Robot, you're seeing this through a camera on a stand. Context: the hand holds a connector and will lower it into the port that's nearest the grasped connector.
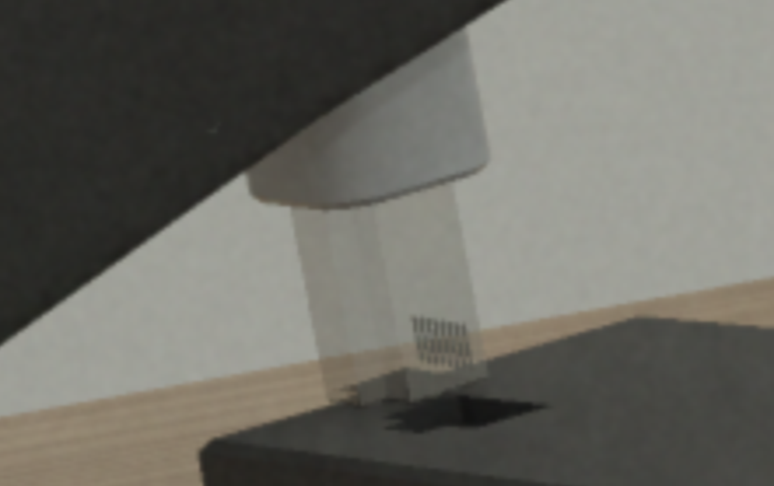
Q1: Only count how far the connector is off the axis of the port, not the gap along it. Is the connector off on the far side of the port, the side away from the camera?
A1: Yes

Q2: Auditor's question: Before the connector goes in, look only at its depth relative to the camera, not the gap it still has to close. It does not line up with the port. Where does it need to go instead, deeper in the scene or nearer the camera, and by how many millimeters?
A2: Nearer the camera, 12 mm

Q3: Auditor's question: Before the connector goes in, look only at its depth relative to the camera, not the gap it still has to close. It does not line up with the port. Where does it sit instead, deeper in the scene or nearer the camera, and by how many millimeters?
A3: Deeper in the scene, 12 mm

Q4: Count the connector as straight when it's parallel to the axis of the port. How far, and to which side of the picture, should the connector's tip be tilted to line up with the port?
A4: 2° to the left

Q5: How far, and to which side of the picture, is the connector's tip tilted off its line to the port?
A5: 2° to the right

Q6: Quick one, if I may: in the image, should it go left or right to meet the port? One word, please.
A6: right

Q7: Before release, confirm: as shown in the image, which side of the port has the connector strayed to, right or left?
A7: Left
